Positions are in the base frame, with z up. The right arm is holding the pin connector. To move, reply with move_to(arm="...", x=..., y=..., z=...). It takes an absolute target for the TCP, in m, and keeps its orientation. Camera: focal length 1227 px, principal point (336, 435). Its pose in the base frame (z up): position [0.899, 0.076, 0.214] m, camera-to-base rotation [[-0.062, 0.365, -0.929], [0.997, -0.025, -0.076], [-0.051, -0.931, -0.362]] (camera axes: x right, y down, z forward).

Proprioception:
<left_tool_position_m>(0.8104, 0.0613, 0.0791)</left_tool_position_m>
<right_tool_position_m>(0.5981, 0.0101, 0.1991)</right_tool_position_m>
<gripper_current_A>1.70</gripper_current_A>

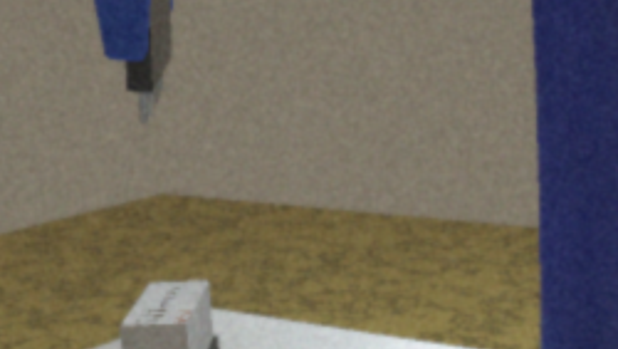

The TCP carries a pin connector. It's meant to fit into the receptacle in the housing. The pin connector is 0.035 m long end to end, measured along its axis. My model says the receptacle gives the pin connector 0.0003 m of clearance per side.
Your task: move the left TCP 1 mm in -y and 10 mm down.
move_to(arm="left", x=0.8104, y=0.0603, z=0.0691)
